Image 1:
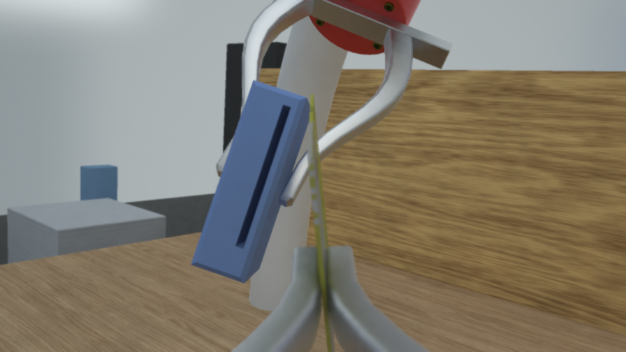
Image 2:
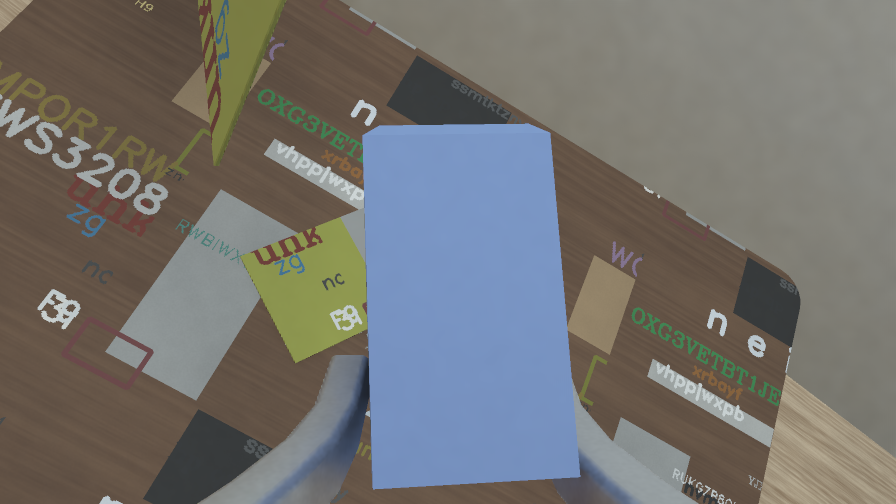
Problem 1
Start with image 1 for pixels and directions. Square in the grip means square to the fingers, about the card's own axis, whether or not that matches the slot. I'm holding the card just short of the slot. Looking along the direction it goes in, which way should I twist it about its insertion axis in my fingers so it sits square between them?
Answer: Clockwise
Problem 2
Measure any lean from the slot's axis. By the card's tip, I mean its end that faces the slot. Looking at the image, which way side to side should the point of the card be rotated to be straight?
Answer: Right
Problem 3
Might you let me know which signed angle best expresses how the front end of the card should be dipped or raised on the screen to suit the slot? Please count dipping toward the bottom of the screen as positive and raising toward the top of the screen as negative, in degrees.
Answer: +17°
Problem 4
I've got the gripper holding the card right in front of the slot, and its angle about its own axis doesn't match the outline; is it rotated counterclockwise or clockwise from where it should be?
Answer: It's rotated 24° counterclockwise from where it should be.
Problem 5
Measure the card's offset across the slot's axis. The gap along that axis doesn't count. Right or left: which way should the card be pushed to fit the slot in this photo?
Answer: It should be pushed to the left.
